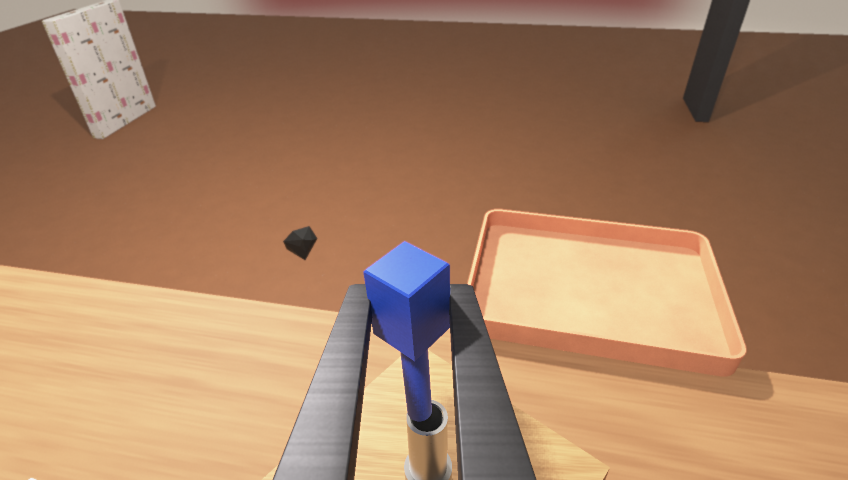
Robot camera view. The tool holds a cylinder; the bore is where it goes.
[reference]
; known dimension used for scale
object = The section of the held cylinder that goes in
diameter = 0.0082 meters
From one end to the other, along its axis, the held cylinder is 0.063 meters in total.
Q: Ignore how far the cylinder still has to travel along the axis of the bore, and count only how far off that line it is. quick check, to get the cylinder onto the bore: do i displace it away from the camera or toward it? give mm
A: away from the camera, 2 mm
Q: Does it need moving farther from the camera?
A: Yes.
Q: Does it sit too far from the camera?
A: No.
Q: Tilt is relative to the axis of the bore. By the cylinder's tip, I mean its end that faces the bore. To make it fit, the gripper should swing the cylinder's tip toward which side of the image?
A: Left
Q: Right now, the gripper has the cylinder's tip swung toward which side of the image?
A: Right
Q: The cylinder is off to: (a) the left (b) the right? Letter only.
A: a
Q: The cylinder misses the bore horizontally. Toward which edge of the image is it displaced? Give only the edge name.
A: left
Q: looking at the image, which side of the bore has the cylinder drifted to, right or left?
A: left
